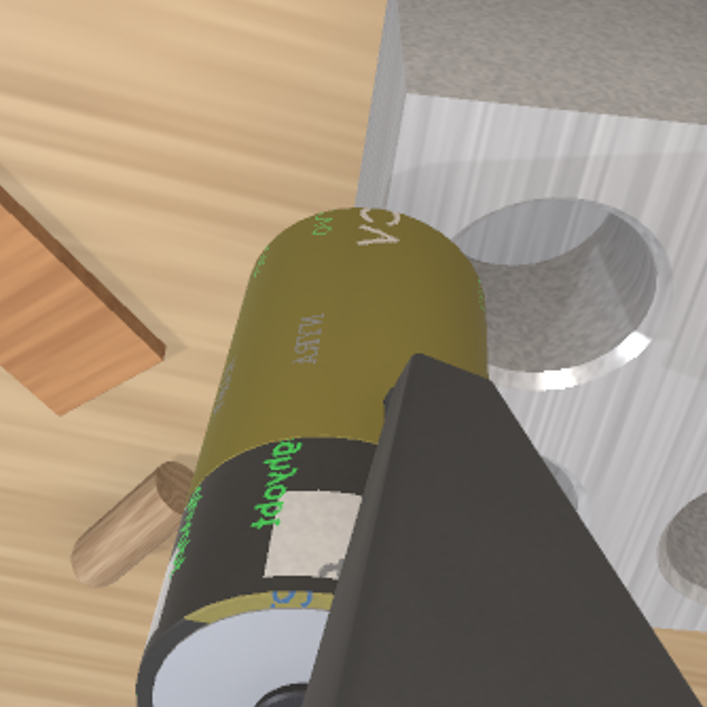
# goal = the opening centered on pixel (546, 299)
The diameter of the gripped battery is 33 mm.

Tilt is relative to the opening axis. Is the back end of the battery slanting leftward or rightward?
It slants leftward.
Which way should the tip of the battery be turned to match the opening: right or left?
Left
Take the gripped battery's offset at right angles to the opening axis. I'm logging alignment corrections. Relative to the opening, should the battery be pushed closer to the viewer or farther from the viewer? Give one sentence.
It should be pushed farther from the viewer.
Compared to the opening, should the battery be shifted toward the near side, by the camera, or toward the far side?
Toward the far side, 13 mm.
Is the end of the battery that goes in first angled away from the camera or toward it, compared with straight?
away
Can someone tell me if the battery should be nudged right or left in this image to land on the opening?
It should be nudged right.
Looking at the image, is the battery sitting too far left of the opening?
Yes
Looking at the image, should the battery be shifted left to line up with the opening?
No
